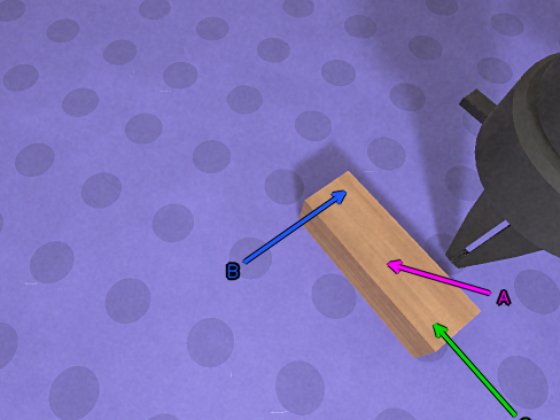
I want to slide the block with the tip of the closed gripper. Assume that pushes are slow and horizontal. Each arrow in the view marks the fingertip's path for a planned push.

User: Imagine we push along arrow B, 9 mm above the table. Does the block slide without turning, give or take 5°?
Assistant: No.
